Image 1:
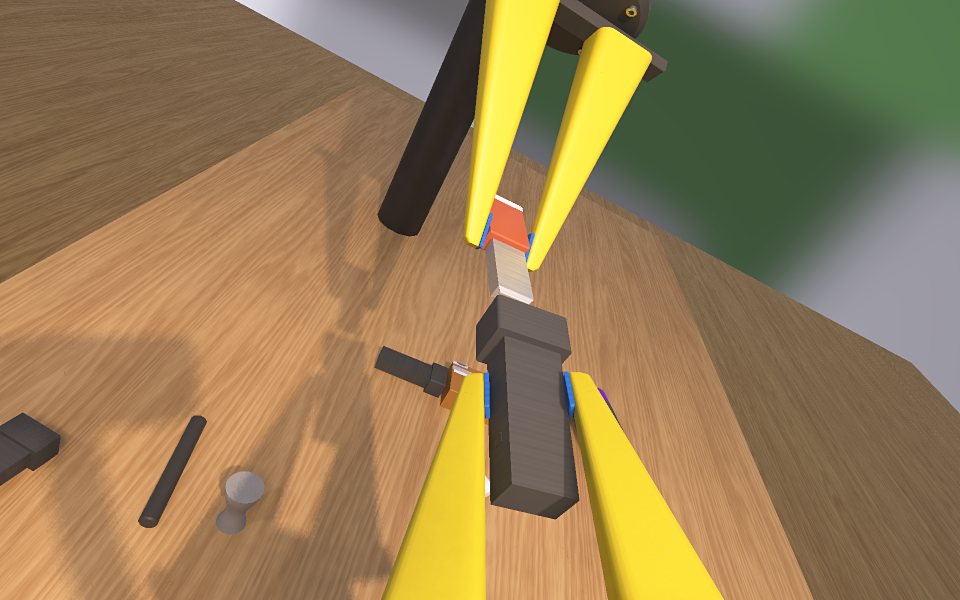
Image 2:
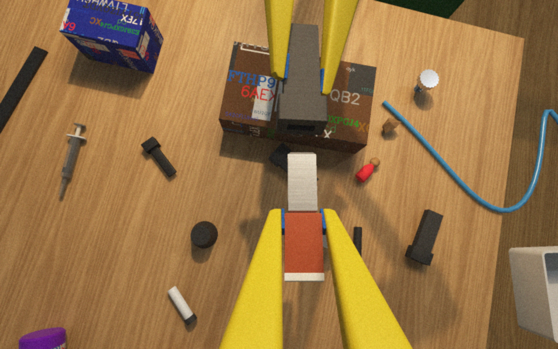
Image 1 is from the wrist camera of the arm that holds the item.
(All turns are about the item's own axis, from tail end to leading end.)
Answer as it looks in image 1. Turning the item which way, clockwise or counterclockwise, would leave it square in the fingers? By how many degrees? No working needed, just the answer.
counterclockwise, 27°

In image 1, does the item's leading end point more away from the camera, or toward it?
away

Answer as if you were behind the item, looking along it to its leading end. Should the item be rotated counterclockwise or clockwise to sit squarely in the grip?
counterclockwise
